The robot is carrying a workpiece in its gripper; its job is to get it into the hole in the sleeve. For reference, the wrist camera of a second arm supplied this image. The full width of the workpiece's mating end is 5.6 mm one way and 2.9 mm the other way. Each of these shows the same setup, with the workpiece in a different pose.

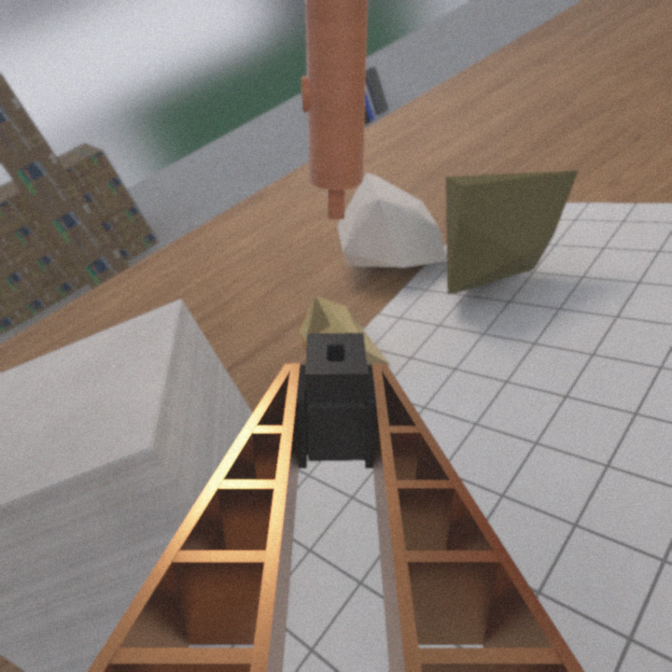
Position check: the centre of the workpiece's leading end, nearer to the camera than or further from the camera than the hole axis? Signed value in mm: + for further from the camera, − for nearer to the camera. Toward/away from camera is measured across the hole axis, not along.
0

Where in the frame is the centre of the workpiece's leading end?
[336, 213]

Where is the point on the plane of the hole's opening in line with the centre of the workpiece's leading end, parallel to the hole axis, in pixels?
[336, 352]

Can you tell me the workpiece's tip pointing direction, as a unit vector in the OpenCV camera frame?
[0.00, 0.85, 0.53]

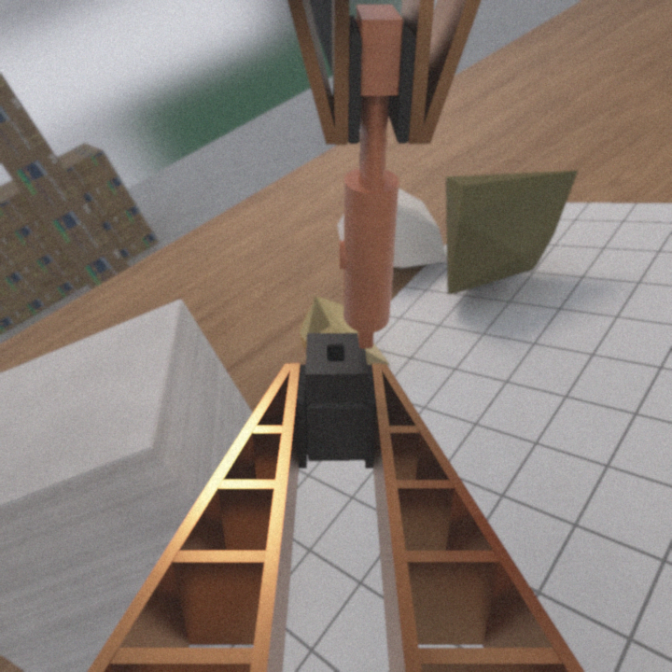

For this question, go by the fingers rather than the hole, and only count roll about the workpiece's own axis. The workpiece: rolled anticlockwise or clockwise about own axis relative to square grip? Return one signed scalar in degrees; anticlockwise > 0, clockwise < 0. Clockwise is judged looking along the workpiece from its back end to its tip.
0

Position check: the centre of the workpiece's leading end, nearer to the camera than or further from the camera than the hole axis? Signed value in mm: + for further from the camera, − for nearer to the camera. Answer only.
1

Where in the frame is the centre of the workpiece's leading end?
[365, 340]

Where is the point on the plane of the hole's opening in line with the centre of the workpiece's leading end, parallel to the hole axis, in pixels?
[365, 350]

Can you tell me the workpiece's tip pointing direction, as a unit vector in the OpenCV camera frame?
[0.00, 0.80, 0.60]

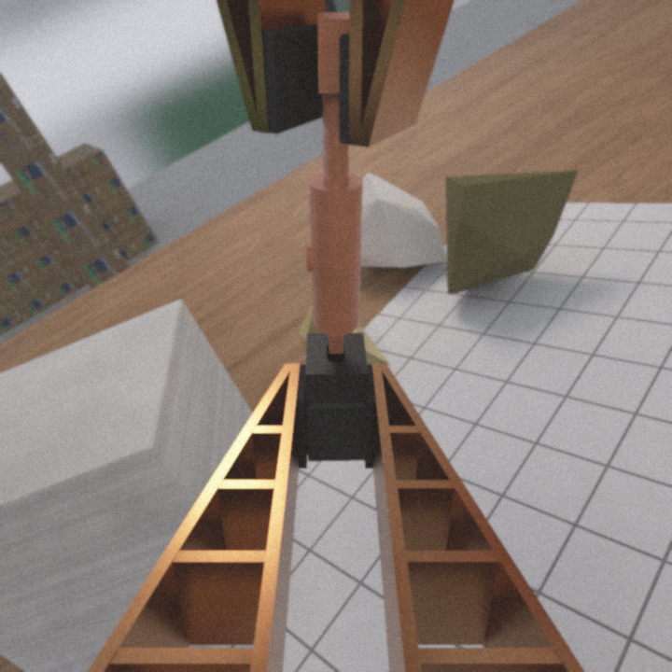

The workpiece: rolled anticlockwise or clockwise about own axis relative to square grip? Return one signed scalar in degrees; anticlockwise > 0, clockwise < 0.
30

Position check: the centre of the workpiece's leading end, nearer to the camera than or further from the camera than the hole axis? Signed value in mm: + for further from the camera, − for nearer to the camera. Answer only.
0

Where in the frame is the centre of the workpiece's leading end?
[336, 346]

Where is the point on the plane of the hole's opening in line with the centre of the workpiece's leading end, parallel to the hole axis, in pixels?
[336, 352]

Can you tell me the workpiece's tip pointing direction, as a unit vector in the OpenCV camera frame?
[0.00, 0.84, 0.54]

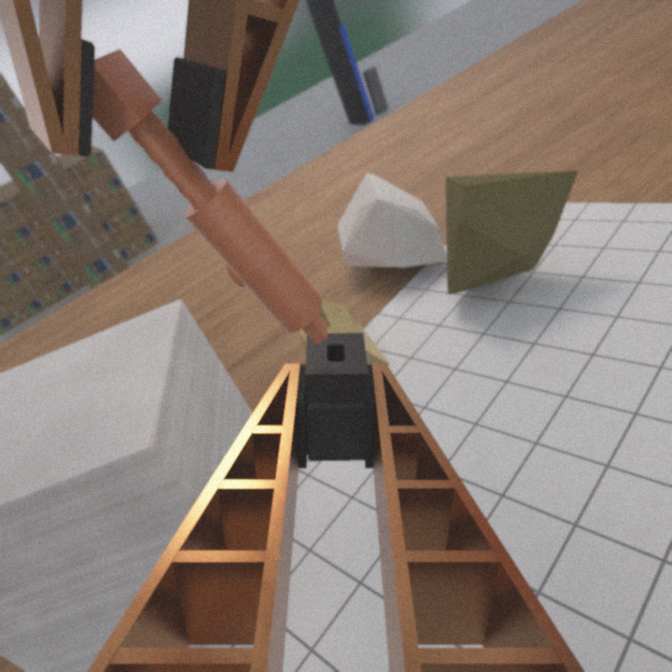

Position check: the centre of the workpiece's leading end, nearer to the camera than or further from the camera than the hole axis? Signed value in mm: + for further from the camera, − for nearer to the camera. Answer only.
-2

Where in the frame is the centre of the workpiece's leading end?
[321, 334]

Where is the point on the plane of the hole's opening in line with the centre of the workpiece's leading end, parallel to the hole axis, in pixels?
[322, 358]

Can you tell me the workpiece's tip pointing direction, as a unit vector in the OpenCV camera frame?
[0.57, 0.68, 0.46]

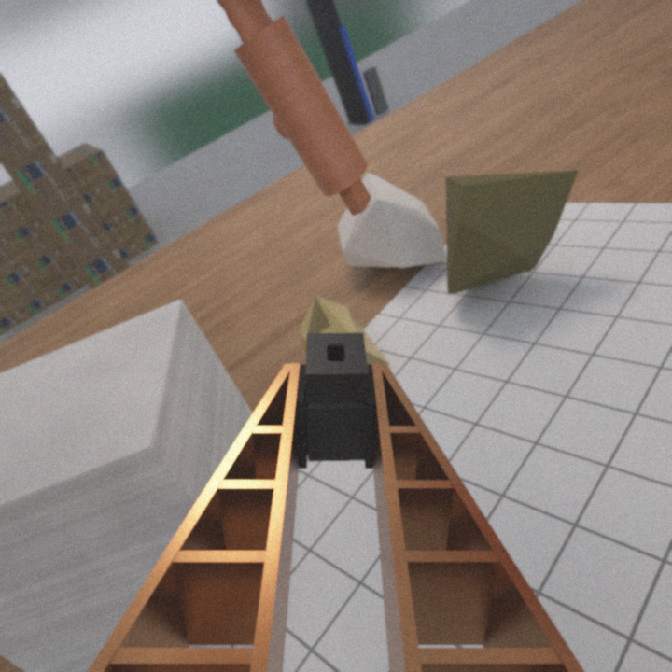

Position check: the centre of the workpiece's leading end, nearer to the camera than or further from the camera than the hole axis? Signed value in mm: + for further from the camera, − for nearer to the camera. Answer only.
7

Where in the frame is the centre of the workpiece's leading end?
[362, 206]

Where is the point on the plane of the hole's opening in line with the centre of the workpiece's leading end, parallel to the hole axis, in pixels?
[358, 334]

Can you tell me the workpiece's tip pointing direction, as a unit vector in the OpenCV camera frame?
[0.51, 0.73, 0.46]

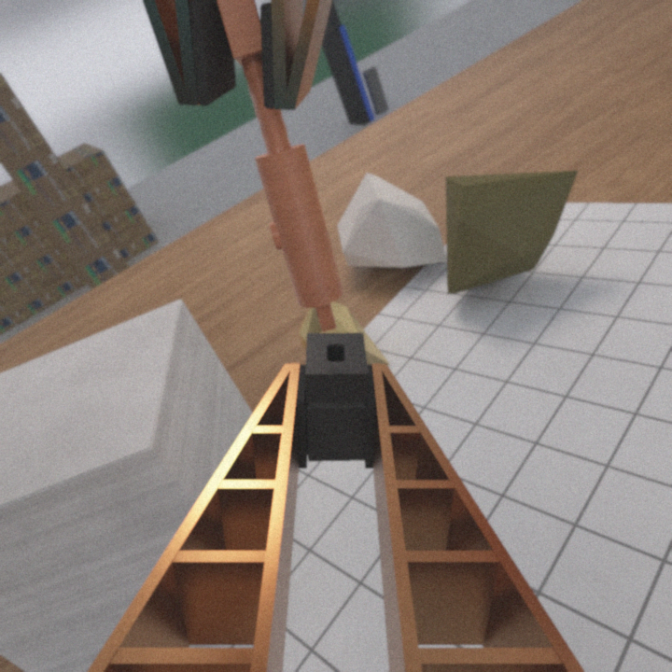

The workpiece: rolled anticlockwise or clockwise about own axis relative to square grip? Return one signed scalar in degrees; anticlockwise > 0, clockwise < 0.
10

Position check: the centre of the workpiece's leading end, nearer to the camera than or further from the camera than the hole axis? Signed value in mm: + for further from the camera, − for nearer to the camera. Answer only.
-1

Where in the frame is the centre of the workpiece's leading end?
[328, 325]

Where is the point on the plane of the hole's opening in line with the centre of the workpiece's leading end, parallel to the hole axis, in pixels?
[328, 354]

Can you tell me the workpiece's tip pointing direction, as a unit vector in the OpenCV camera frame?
[0.25, 0.90, 0.36]
